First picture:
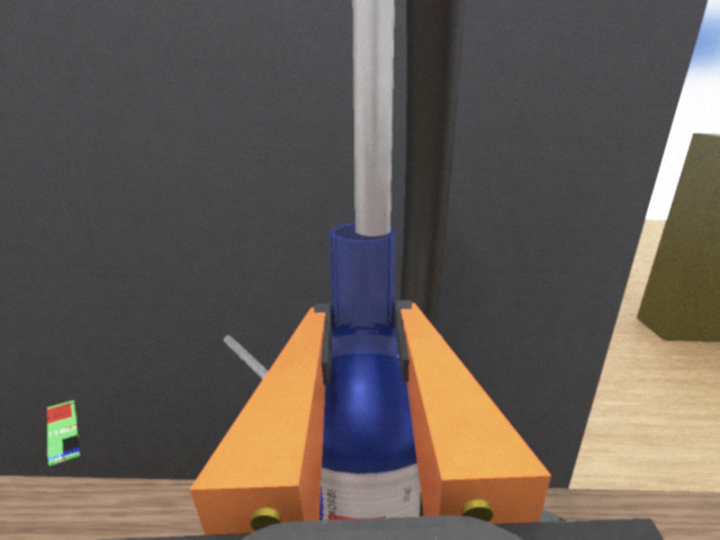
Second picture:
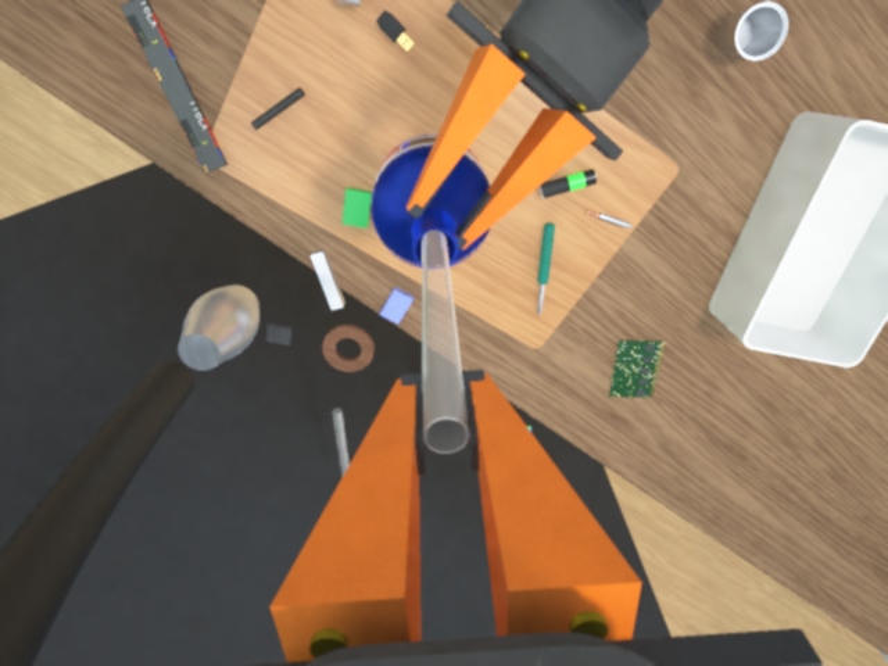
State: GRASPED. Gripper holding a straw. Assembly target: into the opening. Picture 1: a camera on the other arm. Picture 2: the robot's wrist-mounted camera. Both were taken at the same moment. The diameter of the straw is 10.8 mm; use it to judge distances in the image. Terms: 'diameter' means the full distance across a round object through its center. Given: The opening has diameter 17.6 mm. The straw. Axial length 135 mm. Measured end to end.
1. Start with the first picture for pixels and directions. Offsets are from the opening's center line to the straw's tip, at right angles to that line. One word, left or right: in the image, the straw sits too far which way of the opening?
right

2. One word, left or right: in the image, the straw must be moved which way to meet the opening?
left

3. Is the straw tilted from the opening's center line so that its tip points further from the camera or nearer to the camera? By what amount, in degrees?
0.0°

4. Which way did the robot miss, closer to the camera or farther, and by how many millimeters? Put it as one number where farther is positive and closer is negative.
-3 mm
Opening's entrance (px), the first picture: (362, 231)
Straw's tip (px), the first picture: (372, 230)
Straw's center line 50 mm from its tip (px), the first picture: (373, 52)
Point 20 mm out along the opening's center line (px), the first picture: (362, 167)
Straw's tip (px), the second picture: (434, 241)
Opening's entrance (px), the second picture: (435, 250)
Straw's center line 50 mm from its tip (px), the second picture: (437, 287)
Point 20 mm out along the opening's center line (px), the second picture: (436, 266)
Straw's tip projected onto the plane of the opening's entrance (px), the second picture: (434, 240)
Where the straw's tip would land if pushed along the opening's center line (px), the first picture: (372, 234)

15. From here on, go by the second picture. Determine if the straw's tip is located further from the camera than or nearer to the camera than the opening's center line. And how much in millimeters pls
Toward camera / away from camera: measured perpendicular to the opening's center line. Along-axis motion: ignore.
Nearer, 4 mm

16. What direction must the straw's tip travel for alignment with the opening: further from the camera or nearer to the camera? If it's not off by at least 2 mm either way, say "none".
Further
